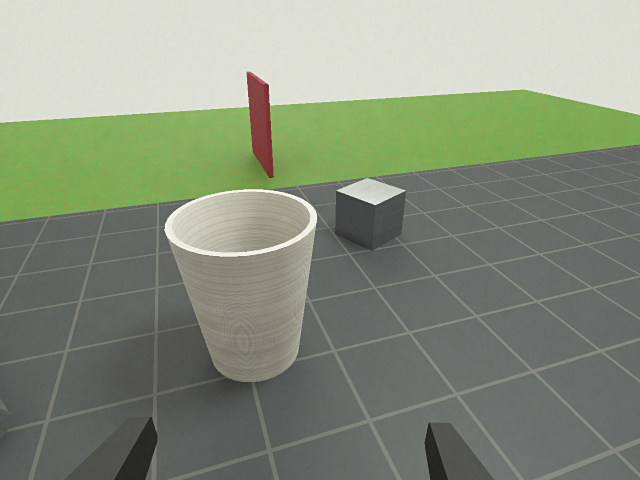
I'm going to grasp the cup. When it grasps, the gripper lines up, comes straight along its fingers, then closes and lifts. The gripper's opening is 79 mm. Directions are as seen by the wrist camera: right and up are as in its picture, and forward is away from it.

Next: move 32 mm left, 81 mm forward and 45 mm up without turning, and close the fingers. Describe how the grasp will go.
It slips out as the fingers close.

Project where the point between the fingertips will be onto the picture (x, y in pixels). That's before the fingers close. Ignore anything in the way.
(235, 261)

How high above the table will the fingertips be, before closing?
84 mm

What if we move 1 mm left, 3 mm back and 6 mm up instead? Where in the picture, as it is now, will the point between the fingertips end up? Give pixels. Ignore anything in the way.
(285, 412)
